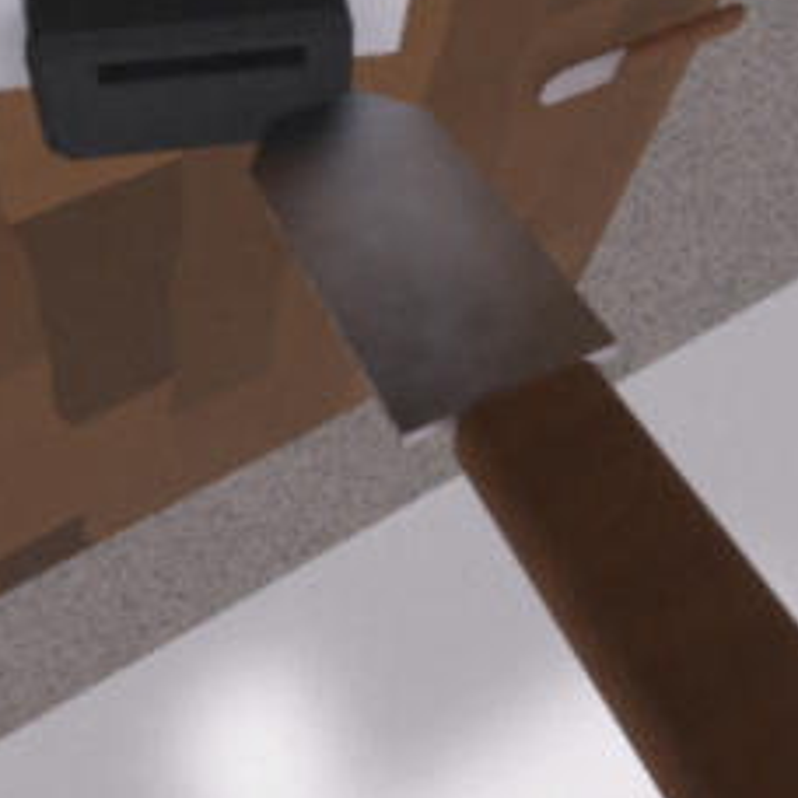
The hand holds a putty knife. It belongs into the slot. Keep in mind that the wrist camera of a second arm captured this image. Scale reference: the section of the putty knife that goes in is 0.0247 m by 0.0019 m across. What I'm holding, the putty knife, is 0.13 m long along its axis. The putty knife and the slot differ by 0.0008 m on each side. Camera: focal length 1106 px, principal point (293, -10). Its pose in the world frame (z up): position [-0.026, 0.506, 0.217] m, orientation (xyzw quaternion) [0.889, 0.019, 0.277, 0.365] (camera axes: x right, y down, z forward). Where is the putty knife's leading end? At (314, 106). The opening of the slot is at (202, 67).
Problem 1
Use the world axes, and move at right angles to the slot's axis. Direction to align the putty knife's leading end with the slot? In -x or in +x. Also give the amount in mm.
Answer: -x, 14.3 mm

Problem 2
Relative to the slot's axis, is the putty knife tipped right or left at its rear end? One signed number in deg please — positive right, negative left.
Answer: +17

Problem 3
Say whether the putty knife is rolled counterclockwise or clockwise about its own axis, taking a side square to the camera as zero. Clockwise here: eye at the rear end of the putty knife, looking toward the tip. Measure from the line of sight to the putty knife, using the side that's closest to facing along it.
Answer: clockwise

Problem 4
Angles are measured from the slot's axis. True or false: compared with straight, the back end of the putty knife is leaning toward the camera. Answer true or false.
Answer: true

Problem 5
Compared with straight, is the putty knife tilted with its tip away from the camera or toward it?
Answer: It's tilted with its tip away from the camera.

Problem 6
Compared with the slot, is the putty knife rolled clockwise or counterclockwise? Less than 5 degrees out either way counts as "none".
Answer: none

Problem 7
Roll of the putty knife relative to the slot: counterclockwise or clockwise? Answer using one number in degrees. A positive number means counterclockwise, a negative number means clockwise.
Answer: 0

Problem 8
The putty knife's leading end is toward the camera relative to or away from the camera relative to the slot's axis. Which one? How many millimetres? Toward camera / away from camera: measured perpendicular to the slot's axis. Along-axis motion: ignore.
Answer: away, 8.2 mm

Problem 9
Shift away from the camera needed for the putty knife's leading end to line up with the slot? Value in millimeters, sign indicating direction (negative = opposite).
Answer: -8.2

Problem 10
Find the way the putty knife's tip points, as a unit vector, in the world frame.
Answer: [0.13, -0.20, -0.97]

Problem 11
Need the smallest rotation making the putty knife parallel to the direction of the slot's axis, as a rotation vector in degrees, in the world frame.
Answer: [11, -14, 4]

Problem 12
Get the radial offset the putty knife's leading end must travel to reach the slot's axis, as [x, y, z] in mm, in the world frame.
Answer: [-14.3, 3.6, -5.7]

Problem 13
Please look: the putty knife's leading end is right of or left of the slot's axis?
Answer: right

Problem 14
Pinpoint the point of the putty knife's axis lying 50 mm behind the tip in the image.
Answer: (529, 416)

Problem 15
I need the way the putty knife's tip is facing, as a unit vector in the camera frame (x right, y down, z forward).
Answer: [-0.40, -0.52, 0.76]

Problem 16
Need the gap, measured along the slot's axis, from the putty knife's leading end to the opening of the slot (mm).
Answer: 2.2 mm

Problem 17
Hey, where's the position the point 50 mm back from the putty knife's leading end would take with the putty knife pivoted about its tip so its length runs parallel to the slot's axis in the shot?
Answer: (387, 491)
